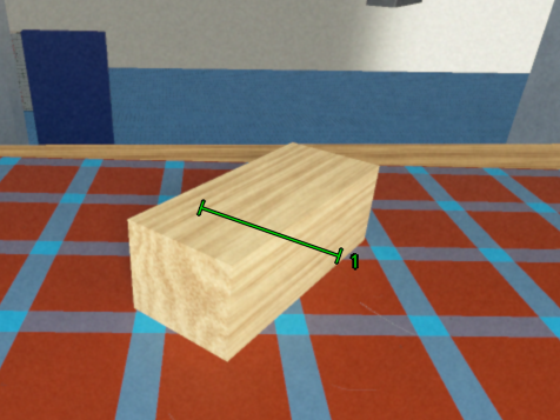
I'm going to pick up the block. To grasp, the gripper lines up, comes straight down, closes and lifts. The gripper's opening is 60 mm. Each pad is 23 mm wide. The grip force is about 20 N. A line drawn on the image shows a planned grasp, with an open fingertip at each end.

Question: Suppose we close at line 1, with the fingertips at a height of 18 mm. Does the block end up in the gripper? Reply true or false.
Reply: true
